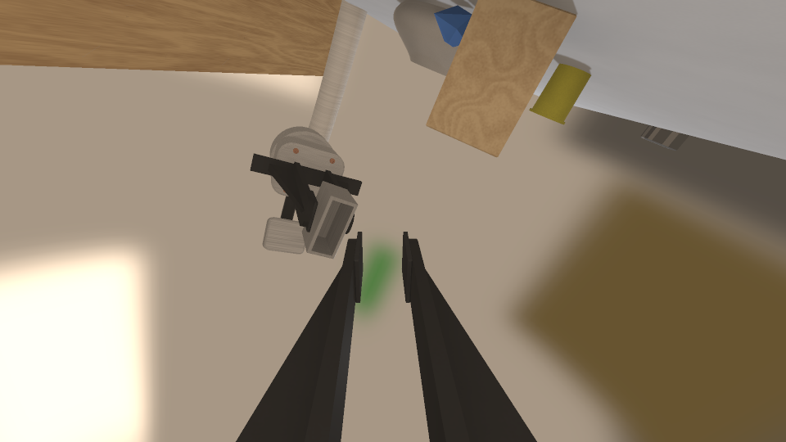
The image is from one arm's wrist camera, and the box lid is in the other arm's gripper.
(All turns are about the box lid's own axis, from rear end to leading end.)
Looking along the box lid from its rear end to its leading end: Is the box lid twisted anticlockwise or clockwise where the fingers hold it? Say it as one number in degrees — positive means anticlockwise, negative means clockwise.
6

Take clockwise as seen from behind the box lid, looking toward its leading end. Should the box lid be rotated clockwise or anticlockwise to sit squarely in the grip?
Clockwise

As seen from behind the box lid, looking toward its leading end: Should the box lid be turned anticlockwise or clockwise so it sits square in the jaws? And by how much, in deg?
6° clockwise

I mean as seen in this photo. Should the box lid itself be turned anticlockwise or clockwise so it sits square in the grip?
Anticlockwise
